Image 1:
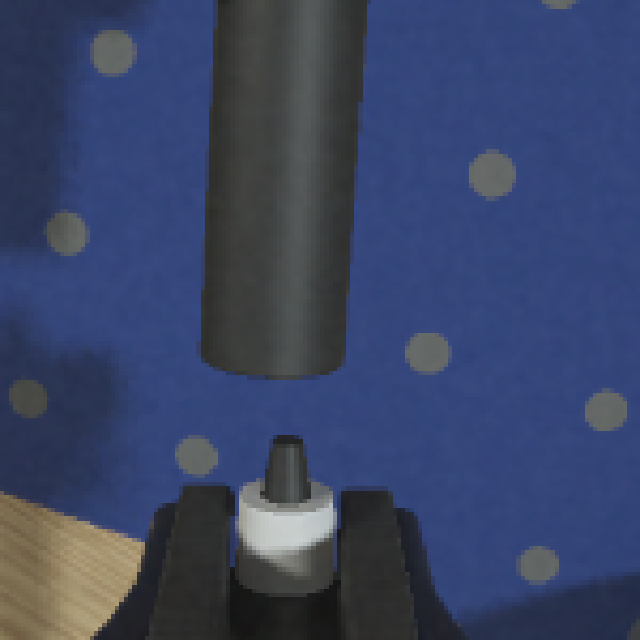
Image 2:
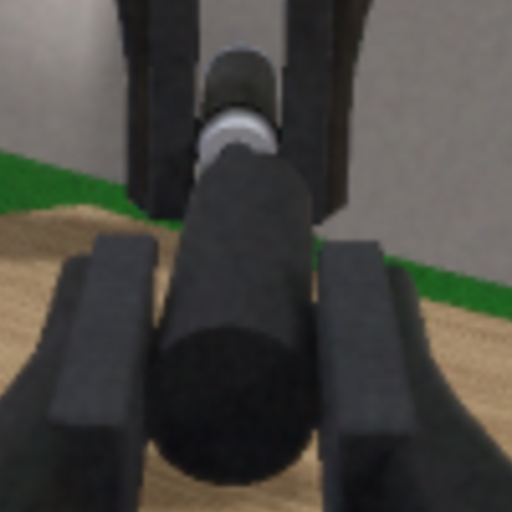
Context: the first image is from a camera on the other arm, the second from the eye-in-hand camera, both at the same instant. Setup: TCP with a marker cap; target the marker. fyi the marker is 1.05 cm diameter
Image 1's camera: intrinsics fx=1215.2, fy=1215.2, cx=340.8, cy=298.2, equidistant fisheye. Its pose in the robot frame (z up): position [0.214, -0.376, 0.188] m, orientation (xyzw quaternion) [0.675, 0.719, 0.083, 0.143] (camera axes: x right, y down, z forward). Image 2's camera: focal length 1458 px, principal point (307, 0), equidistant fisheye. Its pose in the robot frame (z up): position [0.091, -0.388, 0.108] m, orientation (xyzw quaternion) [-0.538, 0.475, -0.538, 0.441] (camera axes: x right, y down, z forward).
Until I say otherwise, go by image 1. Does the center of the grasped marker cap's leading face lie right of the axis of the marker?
no

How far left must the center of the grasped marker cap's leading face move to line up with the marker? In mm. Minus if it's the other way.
-2

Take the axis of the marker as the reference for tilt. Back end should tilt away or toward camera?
toward

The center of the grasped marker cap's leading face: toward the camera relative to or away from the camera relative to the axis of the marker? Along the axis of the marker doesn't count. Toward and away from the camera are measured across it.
away

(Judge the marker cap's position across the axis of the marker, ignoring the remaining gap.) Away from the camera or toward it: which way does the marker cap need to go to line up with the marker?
toward
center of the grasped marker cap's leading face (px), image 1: (271, 360)
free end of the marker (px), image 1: (287, 440)
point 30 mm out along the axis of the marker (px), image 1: (295, 136)
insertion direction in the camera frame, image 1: [-0.03, 0.97, 0.24]
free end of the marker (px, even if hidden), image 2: (236, 173)
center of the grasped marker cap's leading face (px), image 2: (250, 208)
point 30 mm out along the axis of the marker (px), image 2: (234, 241)
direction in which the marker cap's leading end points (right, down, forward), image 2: [-0.01, -0.15, 0.99]
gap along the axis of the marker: 8 mm
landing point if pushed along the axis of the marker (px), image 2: (250, 193)
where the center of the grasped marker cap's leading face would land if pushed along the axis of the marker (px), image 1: (270, 431)

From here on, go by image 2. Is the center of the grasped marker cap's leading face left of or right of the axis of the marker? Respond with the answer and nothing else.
right
